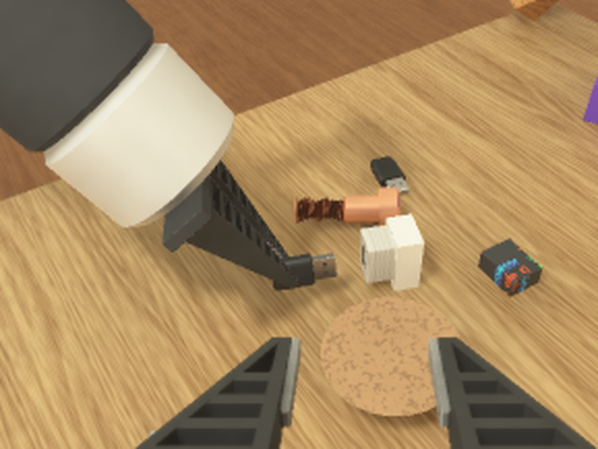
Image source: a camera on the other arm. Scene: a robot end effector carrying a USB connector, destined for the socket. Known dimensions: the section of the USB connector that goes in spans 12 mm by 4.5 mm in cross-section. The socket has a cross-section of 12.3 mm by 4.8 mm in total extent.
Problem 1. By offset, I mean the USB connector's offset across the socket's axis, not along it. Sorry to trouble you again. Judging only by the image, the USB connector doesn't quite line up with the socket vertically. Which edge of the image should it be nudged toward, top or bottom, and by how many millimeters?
Top, 1.7 mm
